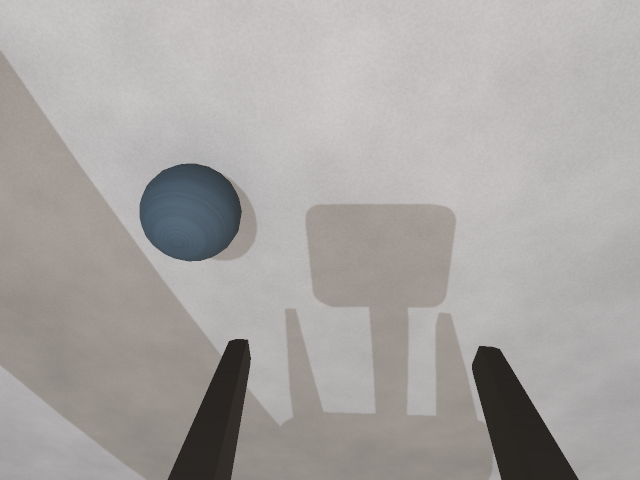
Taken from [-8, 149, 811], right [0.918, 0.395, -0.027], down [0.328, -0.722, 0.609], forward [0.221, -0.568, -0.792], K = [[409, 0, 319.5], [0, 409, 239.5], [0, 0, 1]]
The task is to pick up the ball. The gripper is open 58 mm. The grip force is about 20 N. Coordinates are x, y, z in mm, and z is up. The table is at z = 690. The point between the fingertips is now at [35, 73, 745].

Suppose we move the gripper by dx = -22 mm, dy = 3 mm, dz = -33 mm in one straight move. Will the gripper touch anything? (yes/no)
yes
